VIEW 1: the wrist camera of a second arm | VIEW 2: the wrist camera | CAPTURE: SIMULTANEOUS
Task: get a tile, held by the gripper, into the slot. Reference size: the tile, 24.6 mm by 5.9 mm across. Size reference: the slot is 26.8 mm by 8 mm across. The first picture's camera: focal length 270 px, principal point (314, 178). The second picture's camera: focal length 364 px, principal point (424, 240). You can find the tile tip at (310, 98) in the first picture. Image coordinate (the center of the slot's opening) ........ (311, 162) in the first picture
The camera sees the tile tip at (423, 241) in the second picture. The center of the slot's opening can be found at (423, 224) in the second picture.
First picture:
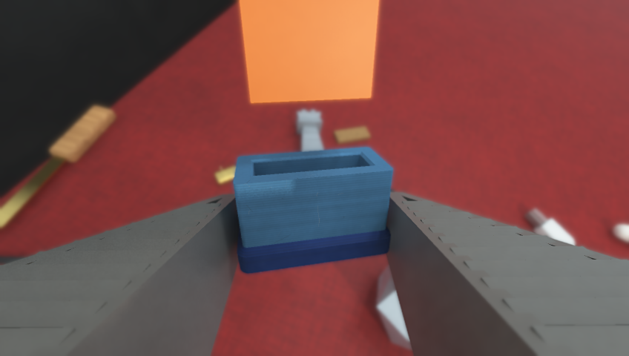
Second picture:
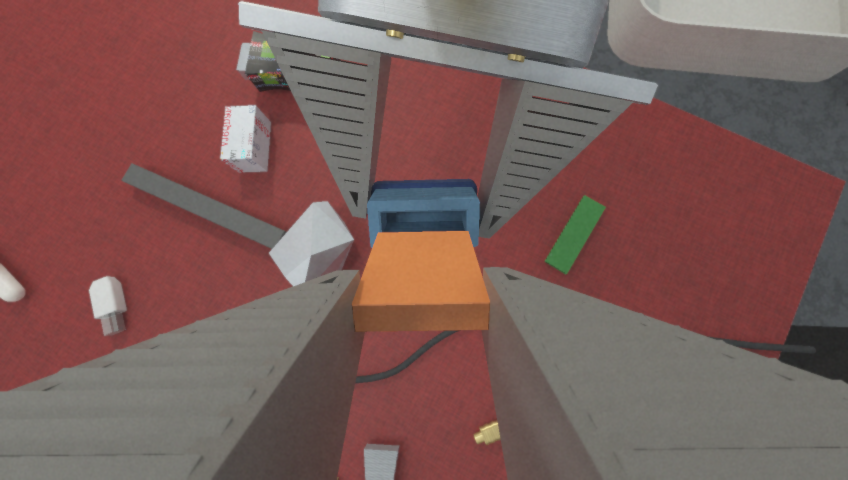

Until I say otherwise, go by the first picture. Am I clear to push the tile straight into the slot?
Yes. It's lined up and straight, so guide it straight in.
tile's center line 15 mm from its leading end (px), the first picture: (309, 16)
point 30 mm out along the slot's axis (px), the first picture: (309, 13)
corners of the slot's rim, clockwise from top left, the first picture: (253, 160), (360, 152), (371, 164), (252, 174)
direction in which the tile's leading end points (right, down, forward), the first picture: [0.01, 0.90, 0.44]
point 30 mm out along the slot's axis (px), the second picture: (422, 265)
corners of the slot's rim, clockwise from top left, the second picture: (380, 213), (466, 211), (466, 235), (382, 237)
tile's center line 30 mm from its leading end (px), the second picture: (421, 296)
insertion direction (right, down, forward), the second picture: [0.01, -0.36, 0.93]
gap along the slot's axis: 15 mm
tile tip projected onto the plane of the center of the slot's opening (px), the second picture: (423, 224)
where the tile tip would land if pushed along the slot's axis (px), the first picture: (311, 162)
